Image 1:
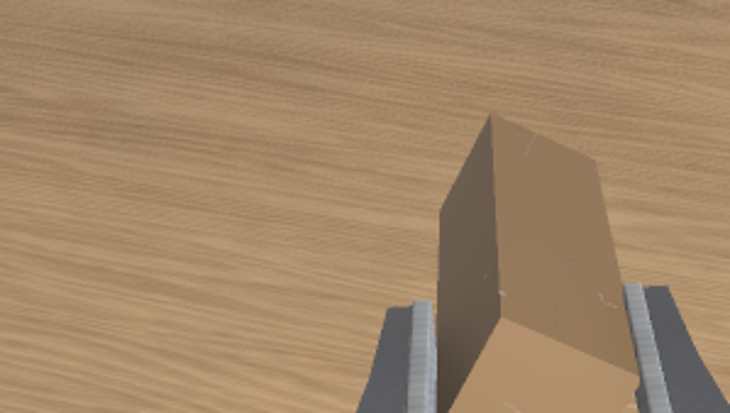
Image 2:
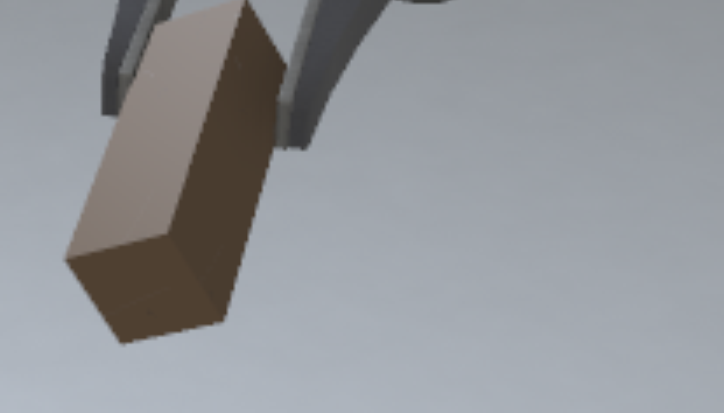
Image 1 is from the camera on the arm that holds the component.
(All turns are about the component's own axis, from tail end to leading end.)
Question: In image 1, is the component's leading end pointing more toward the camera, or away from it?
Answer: away

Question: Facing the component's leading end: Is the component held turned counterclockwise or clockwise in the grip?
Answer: counterclockwise
